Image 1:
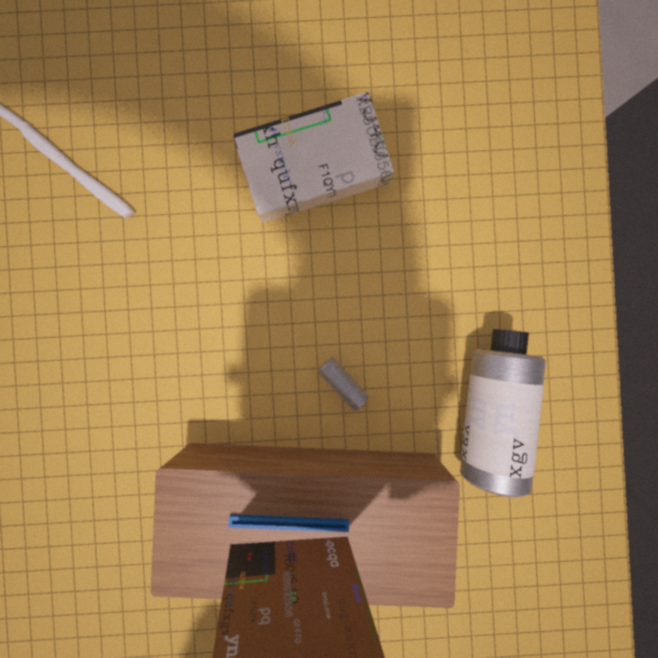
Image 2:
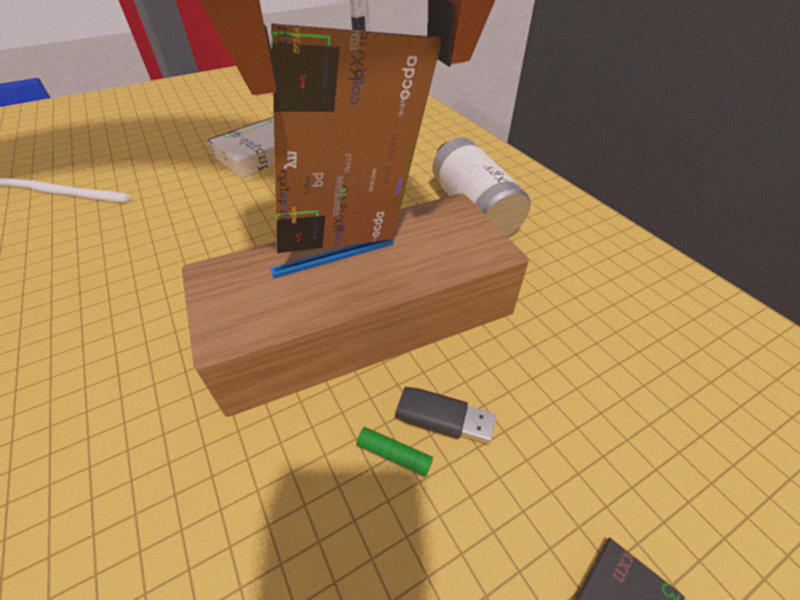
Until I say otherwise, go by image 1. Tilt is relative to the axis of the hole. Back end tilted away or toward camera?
away
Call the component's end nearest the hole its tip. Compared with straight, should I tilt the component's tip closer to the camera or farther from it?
Farther from the camera.
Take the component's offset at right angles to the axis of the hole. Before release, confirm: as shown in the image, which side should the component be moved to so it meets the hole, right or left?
Left
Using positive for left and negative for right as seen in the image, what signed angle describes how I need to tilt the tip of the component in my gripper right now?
-10.5°
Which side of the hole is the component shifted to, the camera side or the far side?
The far side, 3.0 mm.
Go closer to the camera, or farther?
Closer.
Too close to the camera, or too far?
Too far.
